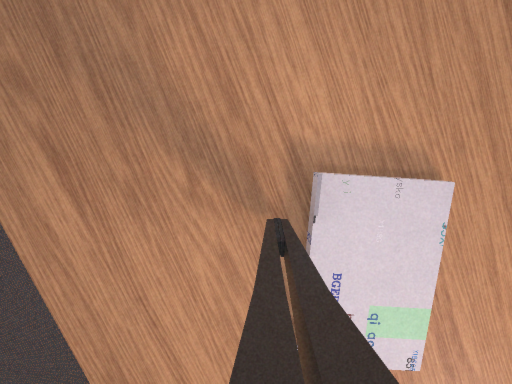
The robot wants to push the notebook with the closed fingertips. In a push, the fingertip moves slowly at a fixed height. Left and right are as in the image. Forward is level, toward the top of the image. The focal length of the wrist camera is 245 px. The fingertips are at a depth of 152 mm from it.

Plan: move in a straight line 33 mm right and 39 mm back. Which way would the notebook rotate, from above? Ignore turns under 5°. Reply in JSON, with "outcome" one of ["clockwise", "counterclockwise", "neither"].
{"outcome": "counterclockwise"}
